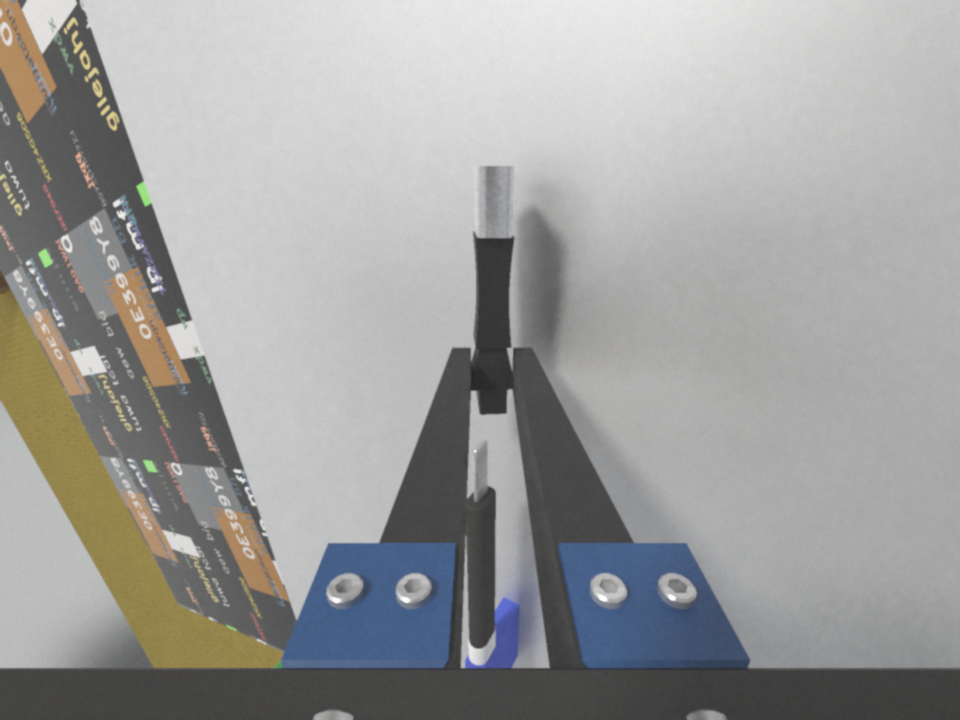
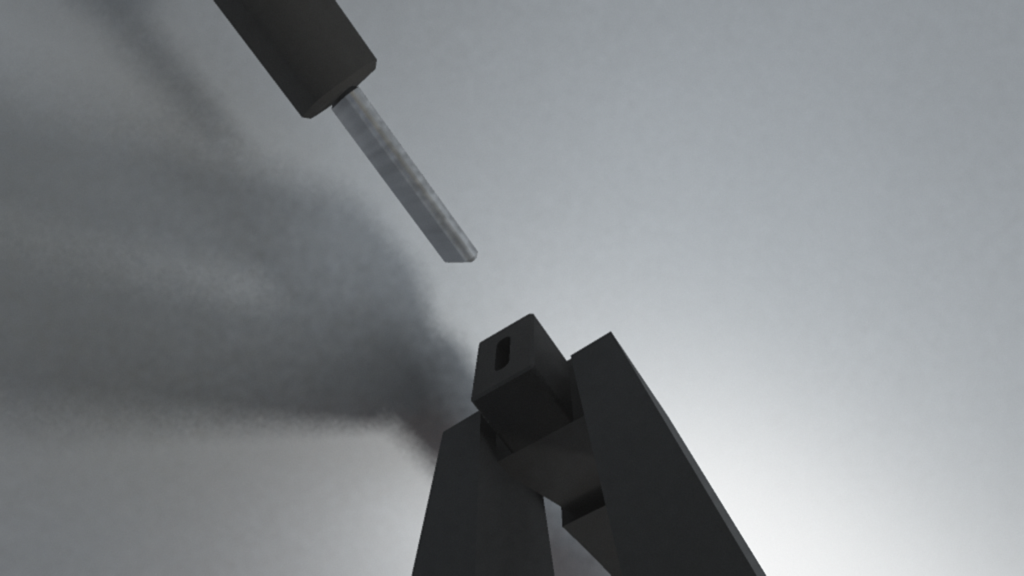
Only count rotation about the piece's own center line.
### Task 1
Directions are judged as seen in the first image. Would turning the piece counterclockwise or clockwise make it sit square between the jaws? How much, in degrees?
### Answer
clockwise, 4°
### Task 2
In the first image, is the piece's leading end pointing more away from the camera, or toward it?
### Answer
away
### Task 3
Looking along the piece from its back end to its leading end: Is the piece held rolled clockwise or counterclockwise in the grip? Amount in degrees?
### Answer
counterclockwise, 4°
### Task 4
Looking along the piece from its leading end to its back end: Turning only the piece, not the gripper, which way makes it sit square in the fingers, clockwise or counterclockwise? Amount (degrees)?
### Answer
counterclockwise, 4°
